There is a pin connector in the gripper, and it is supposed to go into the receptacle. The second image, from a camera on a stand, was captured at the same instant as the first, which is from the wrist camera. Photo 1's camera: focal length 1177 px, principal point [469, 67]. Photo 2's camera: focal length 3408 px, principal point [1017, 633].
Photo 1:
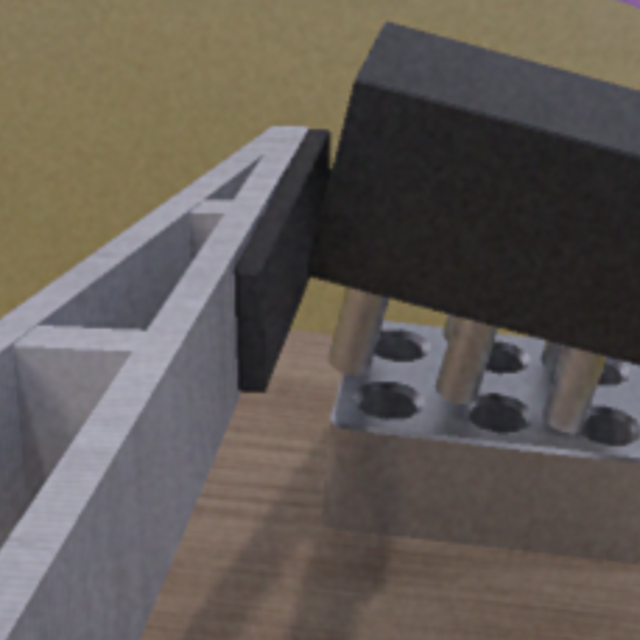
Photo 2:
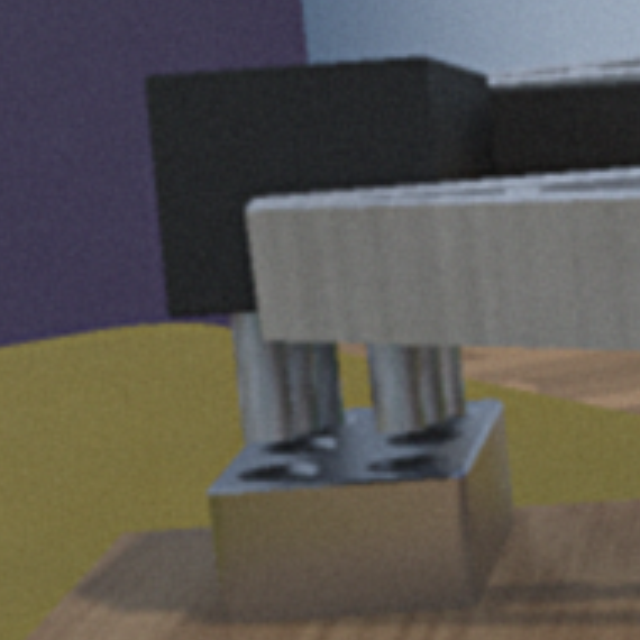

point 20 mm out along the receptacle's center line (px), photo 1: [520, 222]
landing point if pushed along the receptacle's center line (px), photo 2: [361, 451]
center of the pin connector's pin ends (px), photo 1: [459, 363]
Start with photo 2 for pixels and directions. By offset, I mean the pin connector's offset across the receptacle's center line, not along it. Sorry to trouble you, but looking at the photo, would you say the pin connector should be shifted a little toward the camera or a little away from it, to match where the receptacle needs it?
away
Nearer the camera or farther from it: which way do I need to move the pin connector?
Farther from it.
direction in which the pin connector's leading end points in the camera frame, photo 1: [-0.26, 0.93, 0.26]
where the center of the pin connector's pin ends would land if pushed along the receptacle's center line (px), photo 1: [456, 382]
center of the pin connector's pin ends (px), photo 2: [359, 427]
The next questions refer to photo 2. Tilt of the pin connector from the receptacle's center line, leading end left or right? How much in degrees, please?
0.9 degrees left
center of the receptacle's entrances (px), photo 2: [361, 441]
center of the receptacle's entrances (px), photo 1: [498, 383]
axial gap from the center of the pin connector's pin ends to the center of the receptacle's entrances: 2.3 mm
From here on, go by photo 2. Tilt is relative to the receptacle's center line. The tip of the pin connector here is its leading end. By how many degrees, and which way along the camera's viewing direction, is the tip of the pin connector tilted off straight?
8.5° toward the camera
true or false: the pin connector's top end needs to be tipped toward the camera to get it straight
true
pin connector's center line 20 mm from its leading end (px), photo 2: [339, 215]
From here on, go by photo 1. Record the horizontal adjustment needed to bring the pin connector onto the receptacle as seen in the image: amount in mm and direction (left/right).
4.7 mm right
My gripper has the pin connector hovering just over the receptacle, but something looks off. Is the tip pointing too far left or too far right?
Too far left.
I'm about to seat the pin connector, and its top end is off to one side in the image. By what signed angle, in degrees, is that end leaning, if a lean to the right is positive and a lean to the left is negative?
8.5°
